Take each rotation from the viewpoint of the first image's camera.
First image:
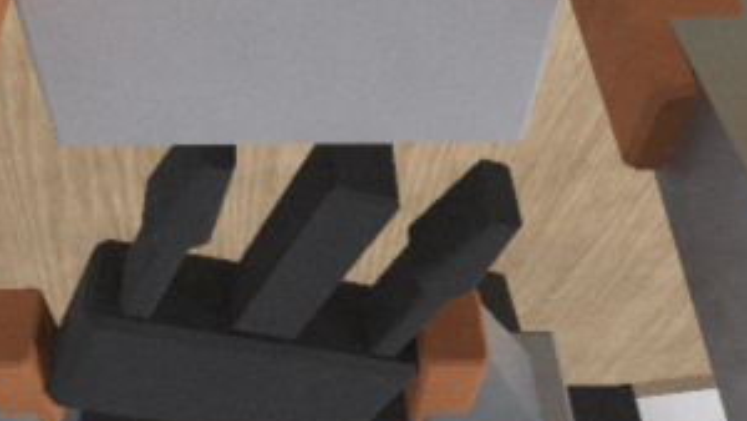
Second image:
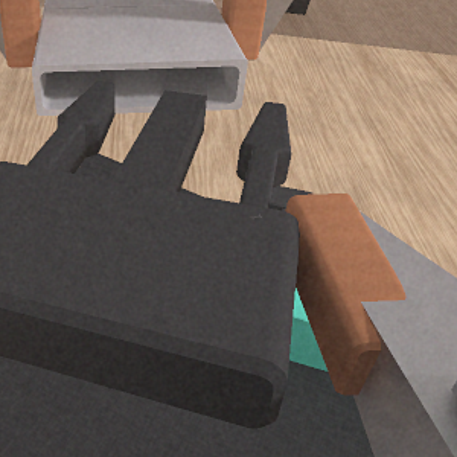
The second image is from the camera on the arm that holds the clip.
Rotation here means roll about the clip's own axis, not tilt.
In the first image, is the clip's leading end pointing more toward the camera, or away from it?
Toward
